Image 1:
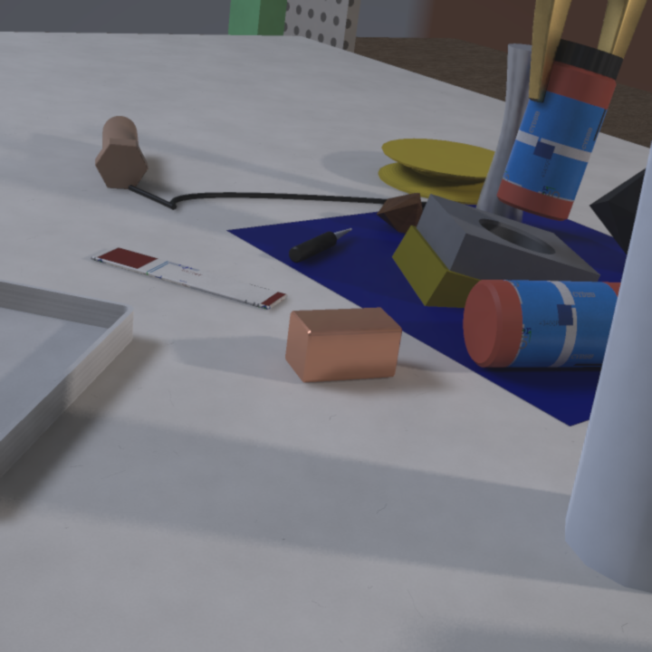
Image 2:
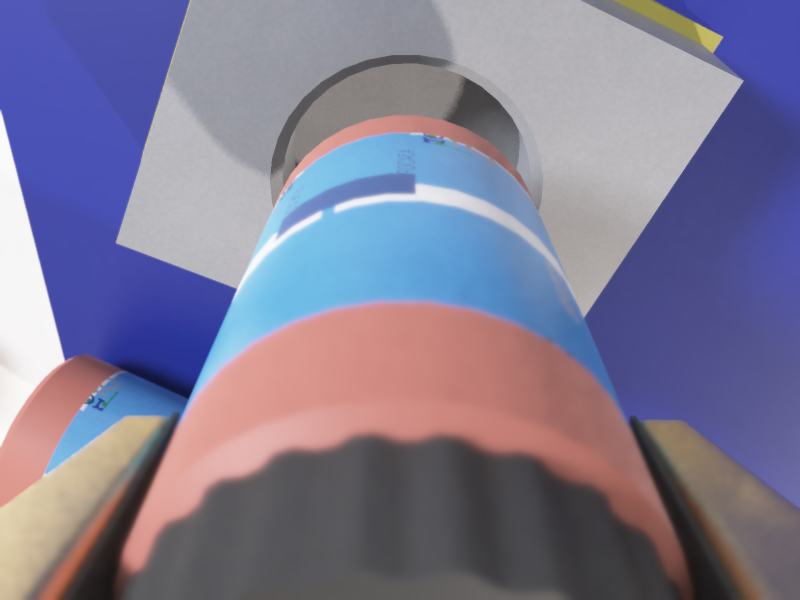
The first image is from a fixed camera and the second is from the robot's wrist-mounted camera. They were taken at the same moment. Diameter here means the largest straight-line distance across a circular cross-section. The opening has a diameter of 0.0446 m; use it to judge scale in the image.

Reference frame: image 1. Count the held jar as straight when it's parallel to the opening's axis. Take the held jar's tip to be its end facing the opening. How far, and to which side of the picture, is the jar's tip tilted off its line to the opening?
5° to the right
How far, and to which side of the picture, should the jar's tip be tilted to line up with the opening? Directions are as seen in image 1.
5° to the left
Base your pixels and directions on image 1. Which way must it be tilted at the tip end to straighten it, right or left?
left
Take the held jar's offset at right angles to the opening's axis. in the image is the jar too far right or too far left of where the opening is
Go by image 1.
too far right
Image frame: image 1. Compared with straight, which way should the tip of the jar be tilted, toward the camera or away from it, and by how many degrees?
Away from the camera, 4°
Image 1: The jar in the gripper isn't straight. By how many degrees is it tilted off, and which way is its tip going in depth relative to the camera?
4°, tip toward the camera
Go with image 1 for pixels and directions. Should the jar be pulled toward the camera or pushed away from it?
pushed
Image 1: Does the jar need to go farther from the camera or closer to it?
Farther from the camera, by 1.1 mm.
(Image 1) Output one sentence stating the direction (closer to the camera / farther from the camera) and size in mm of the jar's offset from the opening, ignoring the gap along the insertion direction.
The jar is 1.1 mm closer to the camera.
